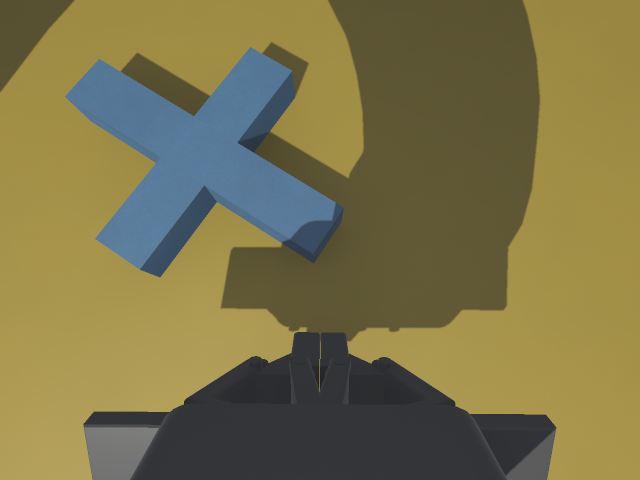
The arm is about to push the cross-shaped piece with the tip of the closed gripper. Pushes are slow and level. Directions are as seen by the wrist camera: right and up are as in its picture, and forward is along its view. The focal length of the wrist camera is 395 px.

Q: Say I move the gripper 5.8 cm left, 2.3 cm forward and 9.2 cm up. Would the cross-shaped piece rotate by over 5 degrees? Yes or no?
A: No
